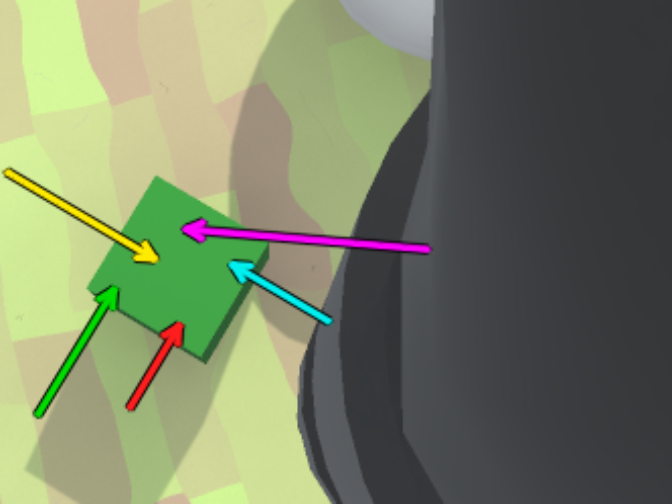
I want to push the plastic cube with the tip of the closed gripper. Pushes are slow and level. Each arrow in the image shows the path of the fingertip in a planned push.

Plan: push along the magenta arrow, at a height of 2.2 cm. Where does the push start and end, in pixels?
From (427, 249) to (186, 229)

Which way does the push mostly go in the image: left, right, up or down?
left

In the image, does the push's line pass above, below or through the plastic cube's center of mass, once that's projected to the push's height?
Above it

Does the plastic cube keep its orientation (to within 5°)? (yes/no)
no
